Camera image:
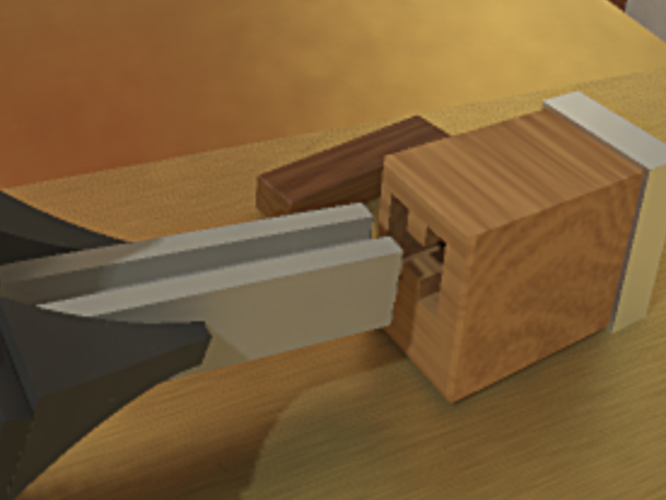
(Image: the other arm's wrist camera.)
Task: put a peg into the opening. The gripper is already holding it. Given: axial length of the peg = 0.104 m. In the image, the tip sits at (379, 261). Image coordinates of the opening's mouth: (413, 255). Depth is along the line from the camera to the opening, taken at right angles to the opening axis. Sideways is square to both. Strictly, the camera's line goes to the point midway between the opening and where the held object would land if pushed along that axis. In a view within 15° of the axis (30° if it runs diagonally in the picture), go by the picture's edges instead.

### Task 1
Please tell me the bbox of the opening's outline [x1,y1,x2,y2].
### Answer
[384, 198, 445, 313]
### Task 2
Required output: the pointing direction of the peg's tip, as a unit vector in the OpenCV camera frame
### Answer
[0.87, -0.06, 0.49]
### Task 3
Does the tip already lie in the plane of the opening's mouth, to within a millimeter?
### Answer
no
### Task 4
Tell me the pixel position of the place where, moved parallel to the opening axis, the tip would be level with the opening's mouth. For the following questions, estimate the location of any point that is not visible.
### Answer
(402, 253)
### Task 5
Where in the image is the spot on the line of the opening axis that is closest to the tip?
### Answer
(389, 263)
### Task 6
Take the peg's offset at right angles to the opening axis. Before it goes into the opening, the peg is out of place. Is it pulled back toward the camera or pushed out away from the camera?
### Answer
Pushed out
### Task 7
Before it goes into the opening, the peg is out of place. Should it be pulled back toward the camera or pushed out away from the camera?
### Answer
Pulled back
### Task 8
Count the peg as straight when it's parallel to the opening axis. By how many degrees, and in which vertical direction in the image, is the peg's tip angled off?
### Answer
7.3° down
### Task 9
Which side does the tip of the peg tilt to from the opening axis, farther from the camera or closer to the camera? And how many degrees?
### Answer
closer, 0.9°
